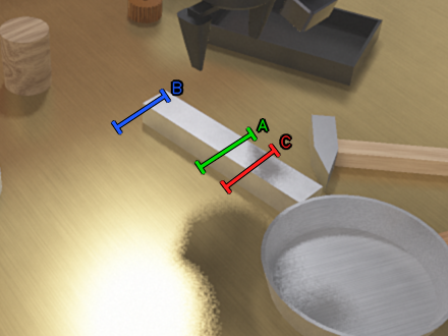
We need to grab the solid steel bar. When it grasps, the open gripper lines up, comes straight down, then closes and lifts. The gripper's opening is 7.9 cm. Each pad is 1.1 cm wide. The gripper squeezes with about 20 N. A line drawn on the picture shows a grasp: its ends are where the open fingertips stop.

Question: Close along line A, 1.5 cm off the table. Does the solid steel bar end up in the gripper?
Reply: Yes
